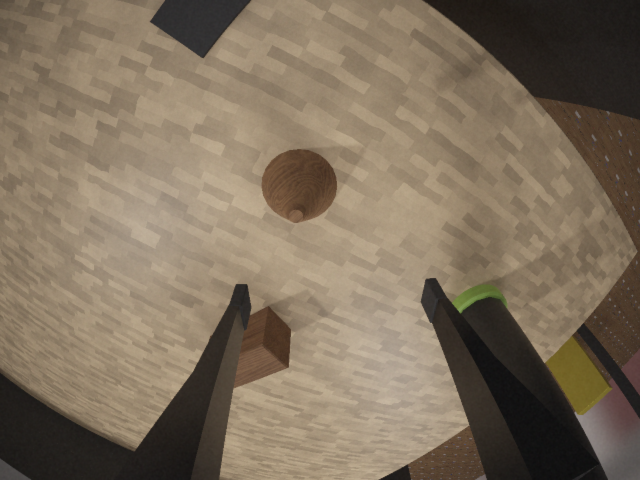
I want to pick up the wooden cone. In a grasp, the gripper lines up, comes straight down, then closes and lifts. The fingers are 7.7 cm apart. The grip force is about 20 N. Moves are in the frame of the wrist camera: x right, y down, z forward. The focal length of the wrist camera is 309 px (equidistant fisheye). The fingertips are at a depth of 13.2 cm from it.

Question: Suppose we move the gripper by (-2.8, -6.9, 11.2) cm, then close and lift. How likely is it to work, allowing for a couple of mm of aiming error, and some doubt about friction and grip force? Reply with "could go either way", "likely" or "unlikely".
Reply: unlikely
